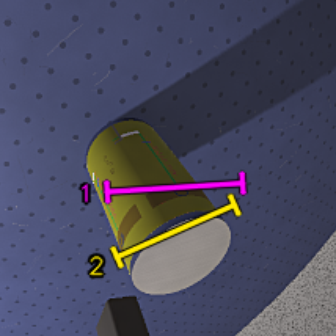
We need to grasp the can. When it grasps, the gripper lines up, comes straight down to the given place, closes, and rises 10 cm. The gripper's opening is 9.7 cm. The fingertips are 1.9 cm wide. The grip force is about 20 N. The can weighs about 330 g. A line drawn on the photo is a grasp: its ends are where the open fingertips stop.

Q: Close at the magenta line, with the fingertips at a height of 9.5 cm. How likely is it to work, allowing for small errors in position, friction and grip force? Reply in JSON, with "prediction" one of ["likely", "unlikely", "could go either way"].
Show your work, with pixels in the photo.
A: Open fingertips: (107, 191) and (242, 183)
Way in: clear.
The fingers overlap it by 2.7 cm from their tips.
They meet a corner or a slope.
That's too steep for friction to hold.
Answer: {"prediction": "unlikely"}
